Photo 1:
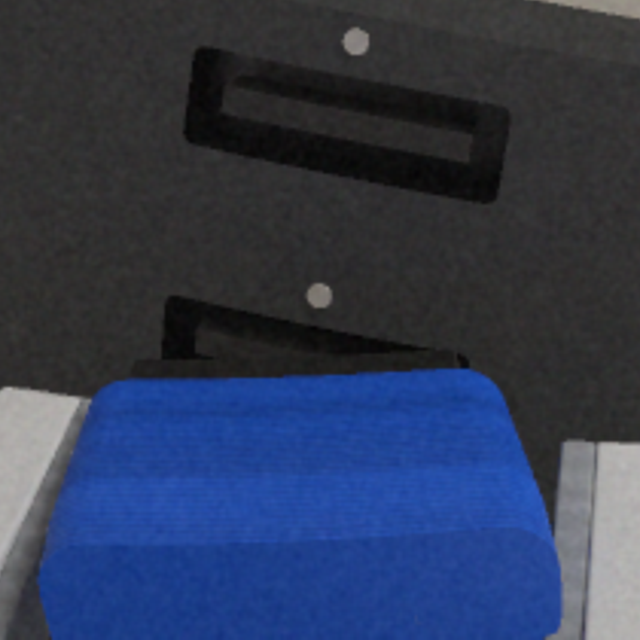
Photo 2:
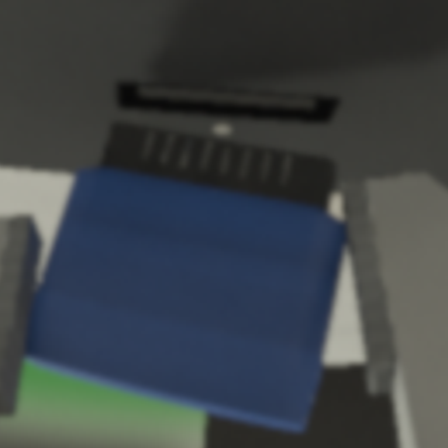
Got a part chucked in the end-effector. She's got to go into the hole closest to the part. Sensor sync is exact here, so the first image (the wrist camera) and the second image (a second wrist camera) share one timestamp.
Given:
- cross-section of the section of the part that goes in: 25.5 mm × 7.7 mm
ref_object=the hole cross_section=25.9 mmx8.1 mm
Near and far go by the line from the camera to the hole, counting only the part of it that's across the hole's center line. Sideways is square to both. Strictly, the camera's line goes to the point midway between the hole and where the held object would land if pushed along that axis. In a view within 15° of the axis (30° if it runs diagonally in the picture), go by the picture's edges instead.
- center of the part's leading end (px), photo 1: (297, 399)
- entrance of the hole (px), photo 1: (310, 370)
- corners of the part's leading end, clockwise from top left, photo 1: (130, 358), (455, 347), (460, 432), (144, 445)
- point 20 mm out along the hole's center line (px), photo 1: (260, 482)
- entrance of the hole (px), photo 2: (226, 103)
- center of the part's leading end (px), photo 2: (224, 153)
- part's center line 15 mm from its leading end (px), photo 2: (191, 278)
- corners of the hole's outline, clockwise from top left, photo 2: (114, 79), (343, 97), (329, 125), (116, 109)
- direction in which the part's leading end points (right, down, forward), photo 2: [0.26, -0.84, 0.48]
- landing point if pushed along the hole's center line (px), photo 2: (226, 103)
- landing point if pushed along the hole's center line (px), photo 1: (310, 370)

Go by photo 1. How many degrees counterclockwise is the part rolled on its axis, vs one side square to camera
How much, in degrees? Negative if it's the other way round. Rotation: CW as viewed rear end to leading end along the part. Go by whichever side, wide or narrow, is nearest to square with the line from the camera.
5

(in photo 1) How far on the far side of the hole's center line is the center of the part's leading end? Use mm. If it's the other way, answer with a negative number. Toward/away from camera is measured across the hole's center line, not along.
0.0

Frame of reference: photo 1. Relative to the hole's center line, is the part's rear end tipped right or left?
right

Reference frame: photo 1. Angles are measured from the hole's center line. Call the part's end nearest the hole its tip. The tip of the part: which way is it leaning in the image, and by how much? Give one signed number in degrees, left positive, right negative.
10°

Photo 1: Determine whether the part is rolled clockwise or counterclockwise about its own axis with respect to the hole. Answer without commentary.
counterclockwise

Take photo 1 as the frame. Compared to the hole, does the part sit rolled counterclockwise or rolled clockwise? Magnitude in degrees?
11 deg counterclockwise

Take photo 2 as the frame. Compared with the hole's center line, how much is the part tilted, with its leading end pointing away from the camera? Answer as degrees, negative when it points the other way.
1
